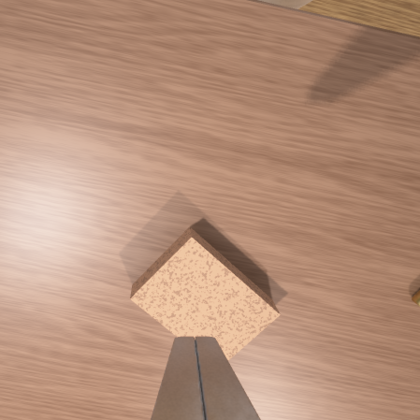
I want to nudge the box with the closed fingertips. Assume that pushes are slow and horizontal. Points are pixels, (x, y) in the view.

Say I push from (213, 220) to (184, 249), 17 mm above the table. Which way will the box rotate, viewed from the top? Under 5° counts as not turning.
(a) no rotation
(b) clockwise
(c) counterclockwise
c
